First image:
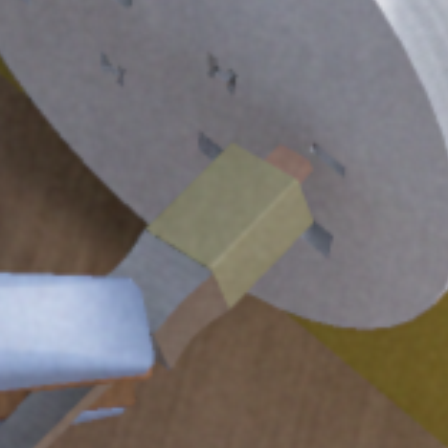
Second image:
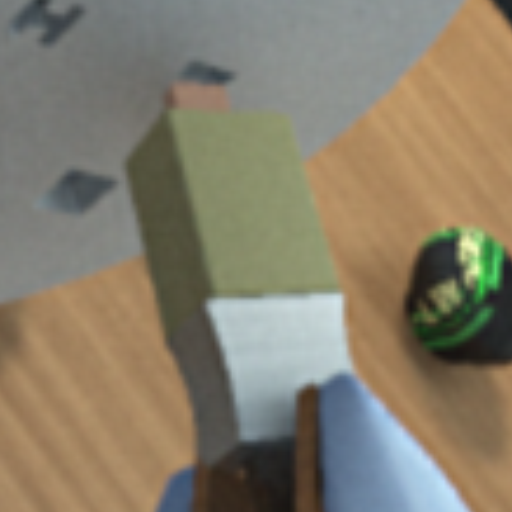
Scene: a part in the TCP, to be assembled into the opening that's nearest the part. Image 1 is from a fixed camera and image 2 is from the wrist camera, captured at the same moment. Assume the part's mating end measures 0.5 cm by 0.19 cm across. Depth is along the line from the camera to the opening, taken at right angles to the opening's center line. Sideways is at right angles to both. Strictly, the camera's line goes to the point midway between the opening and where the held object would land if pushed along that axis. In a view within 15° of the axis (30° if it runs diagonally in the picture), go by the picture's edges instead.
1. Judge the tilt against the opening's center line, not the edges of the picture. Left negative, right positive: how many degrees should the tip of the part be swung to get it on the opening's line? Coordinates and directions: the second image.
-5°
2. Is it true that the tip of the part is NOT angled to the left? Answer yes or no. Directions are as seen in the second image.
yes
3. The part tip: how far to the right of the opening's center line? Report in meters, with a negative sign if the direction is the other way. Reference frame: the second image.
-0.0015
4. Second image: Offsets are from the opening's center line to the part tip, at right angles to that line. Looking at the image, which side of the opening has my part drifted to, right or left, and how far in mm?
Left, 1.5 mm
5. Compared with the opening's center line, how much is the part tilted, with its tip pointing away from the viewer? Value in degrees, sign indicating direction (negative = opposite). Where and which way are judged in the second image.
-5
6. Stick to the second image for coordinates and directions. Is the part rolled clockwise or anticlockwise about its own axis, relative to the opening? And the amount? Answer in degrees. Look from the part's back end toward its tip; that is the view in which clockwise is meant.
19° anticlockwise
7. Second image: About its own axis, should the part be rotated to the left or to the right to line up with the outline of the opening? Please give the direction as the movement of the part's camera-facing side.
right
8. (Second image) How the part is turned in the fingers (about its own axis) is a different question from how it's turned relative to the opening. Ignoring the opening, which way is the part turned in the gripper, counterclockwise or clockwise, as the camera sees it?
It's turned counterclockwise in the gripper.
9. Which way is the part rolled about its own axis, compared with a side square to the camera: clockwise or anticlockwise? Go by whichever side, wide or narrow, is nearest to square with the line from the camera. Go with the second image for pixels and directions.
clockwise
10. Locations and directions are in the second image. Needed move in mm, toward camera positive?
-2.5 mm
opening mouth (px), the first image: (328, 159)
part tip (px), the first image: (297, 157)
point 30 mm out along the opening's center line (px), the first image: (162, 310)
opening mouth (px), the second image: (207, 75)
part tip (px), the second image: (193, 90)
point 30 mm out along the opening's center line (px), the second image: (329, 389)
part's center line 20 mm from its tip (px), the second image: (252, 313)
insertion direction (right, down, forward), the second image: [-0.34, -0.78, 0.52]
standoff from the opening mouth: 0.0026 m
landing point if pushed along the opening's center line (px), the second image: (184, 66)
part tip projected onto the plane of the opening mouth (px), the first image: (310, 144)
